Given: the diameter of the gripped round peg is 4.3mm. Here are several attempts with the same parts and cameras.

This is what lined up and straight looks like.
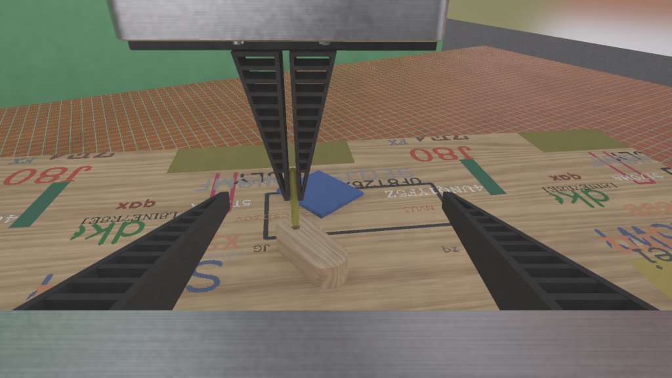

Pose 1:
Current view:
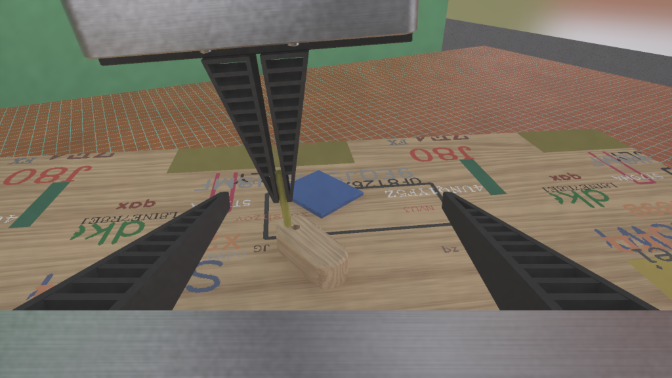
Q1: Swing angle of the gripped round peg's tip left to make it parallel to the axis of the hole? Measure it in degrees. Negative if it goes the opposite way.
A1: 5
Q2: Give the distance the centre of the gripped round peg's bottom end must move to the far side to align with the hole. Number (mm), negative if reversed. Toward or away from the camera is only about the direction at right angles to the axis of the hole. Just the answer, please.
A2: 0
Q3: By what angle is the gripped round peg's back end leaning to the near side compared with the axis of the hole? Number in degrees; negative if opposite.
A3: 2
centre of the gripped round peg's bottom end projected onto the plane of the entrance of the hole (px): [288, 227]
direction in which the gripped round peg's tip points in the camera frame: [0.07, 0.83, 0.55]

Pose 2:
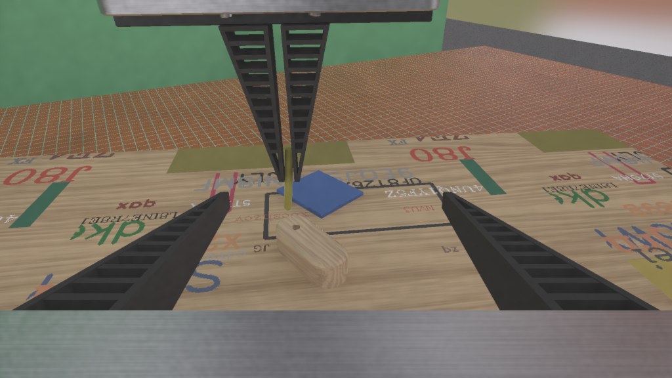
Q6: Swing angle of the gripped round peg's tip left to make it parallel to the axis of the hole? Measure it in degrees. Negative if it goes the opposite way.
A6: -5
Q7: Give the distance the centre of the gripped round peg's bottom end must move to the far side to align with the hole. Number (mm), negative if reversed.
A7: -1
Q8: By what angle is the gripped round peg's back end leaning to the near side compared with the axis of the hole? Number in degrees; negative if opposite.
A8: -5
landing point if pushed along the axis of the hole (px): [288, 226]
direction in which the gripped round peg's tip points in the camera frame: [-0.07, 0.90, 0.44]

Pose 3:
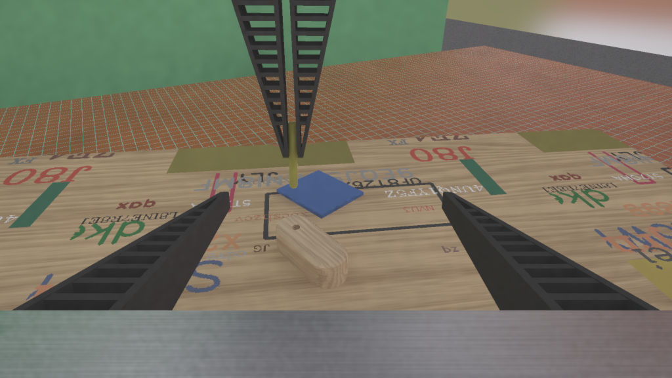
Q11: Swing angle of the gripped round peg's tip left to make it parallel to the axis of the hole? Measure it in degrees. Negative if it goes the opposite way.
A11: -2
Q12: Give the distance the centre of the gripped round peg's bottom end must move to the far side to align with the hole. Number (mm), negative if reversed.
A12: 0
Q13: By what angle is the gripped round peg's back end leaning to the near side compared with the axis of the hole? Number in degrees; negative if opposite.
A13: -3
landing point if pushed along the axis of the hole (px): [295, 227]
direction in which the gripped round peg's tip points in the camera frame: [-0.04, 0.89, 0.46]

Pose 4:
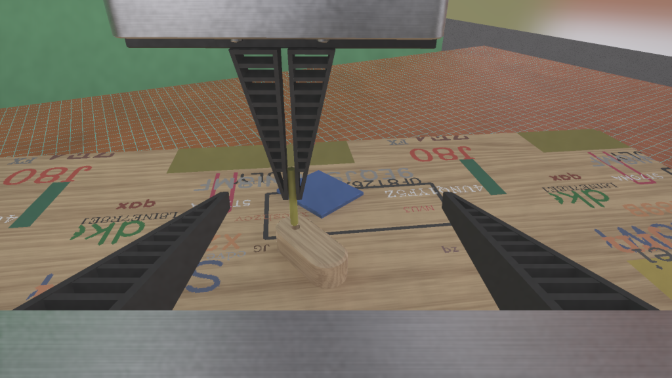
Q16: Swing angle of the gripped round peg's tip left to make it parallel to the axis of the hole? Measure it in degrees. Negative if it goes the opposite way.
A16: 0
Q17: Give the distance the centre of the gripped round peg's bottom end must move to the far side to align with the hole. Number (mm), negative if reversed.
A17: 1
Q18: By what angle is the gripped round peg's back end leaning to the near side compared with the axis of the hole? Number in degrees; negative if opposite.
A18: 0
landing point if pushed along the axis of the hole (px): [294, 228]
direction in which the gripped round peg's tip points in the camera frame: [-0.01, 0.86, 0.52]

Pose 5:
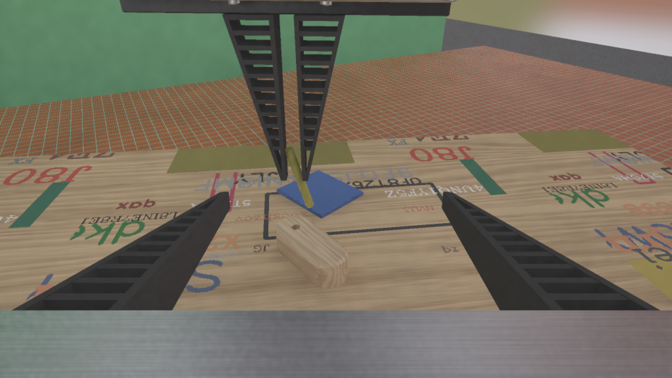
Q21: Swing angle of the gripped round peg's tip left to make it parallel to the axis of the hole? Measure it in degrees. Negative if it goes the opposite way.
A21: 16
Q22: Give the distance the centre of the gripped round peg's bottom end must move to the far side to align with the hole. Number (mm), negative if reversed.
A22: 5
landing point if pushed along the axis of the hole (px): [311, 231]
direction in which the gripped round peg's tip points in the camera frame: [0.27, 0.82, 0.51]

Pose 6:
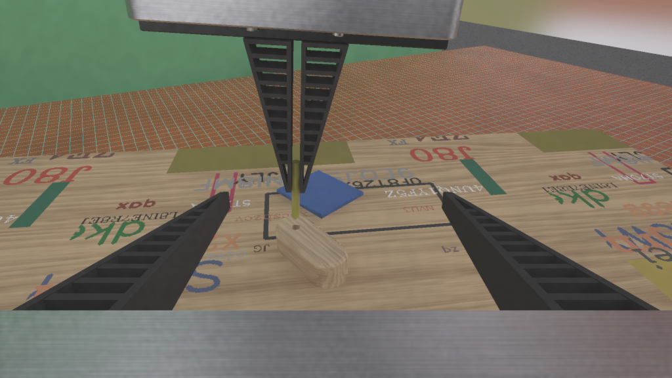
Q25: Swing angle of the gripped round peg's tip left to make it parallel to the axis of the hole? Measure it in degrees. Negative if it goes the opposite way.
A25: -3
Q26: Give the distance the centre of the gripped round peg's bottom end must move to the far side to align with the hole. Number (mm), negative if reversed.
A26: -2
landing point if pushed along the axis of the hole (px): [295, 225]
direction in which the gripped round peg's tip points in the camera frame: [-0.06, 0.86, 0.51]

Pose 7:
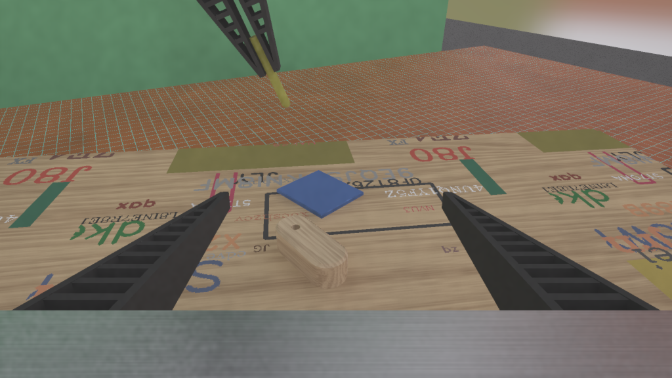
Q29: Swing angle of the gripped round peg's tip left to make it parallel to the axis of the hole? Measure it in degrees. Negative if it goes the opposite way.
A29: 21
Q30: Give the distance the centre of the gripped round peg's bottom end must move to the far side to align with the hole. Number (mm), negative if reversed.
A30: -8
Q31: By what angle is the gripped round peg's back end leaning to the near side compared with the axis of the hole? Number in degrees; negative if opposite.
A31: 3
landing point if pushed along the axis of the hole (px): [294, 218]
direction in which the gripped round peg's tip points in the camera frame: [0.35, 0.75, 0.56]
